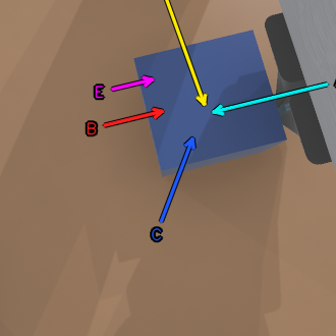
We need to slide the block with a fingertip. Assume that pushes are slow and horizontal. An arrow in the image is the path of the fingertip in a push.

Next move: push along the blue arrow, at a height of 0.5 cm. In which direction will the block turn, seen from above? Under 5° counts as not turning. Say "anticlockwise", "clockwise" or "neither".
clockwise
